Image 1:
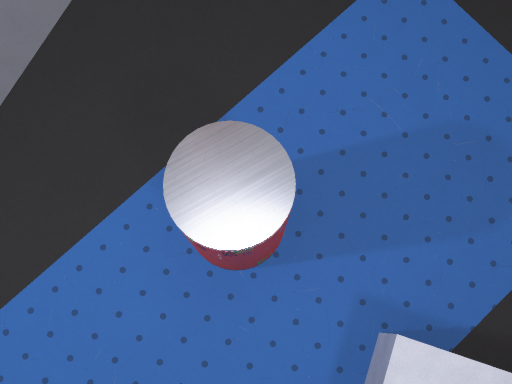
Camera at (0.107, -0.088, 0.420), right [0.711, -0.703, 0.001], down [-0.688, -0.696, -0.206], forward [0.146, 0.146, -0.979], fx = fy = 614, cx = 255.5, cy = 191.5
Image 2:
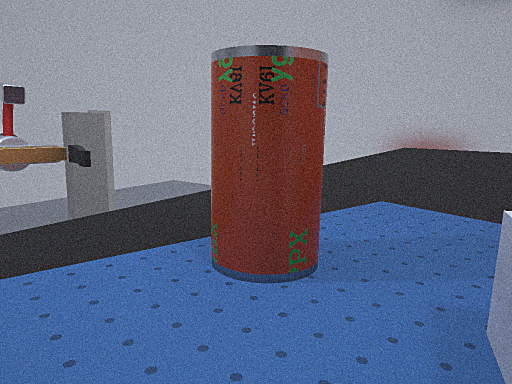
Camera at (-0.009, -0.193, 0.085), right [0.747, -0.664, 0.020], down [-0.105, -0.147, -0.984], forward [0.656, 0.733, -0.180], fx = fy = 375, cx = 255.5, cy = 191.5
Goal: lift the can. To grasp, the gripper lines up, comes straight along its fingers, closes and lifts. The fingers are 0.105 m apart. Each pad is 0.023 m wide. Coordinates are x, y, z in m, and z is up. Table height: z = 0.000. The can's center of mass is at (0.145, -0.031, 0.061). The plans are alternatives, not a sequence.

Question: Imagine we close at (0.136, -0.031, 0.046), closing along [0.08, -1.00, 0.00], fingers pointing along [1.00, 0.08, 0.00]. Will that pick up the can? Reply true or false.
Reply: true

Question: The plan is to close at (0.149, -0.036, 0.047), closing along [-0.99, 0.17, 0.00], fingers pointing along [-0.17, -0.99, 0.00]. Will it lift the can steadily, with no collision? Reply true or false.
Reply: true
